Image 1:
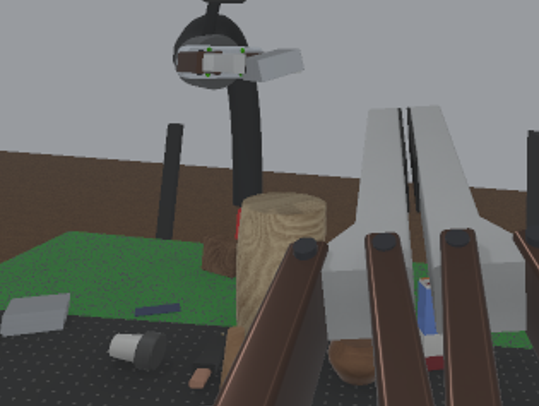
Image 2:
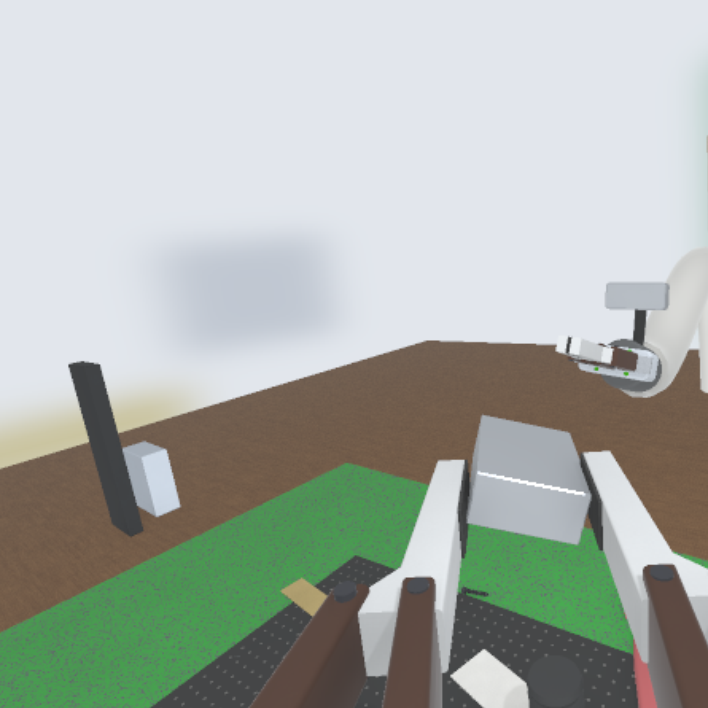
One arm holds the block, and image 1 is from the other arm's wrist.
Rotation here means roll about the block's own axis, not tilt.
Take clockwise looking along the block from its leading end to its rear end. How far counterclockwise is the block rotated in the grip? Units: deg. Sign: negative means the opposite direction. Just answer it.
16
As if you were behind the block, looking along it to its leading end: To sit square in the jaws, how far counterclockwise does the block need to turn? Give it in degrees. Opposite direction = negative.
16
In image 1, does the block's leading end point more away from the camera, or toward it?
toward
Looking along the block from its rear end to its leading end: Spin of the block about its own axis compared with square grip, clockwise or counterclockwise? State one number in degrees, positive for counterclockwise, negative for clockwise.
-16
